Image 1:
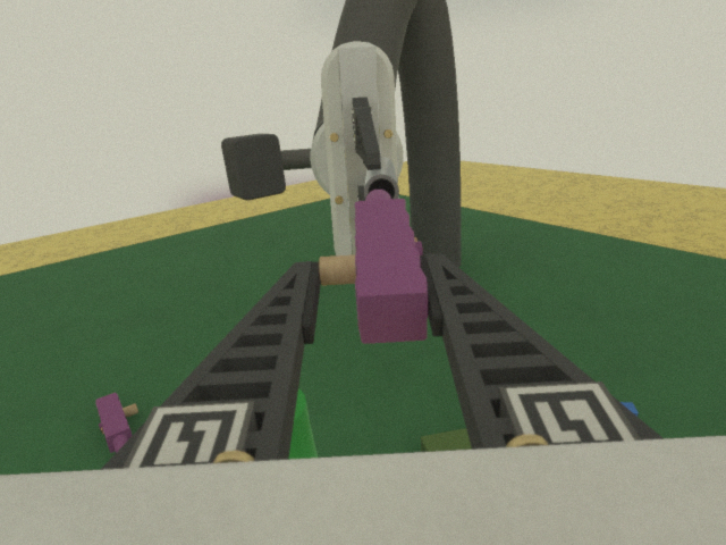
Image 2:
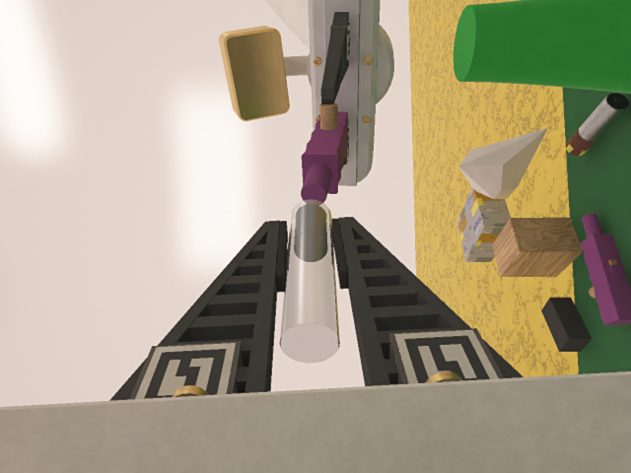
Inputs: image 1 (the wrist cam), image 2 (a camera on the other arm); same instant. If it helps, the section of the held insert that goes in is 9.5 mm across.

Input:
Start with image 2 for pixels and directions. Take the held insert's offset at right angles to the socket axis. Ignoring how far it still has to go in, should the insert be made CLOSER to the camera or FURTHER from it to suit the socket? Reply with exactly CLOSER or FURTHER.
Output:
FURTHER
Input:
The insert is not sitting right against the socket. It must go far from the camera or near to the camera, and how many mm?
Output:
Far from the camera, by 1.3 mm.
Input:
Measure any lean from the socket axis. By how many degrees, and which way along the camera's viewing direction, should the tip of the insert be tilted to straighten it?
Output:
1.9° away from the camera
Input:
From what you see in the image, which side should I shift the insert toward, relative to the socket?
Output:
The left
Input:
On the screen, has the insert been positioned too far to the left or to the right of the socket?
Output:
It has been positioned too far to the right.
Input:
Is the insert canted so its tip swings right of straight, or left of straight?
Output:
Left
